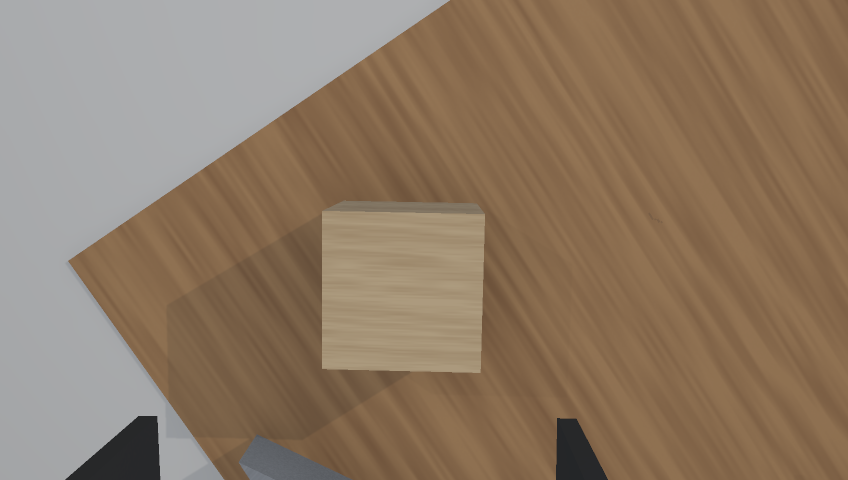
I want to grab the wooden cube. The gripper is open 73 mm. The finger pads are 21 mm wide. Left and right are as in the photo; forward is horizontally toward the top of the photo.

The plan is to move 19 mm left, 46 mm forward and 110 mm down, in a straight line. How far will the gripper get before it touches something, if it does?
About 107 mm
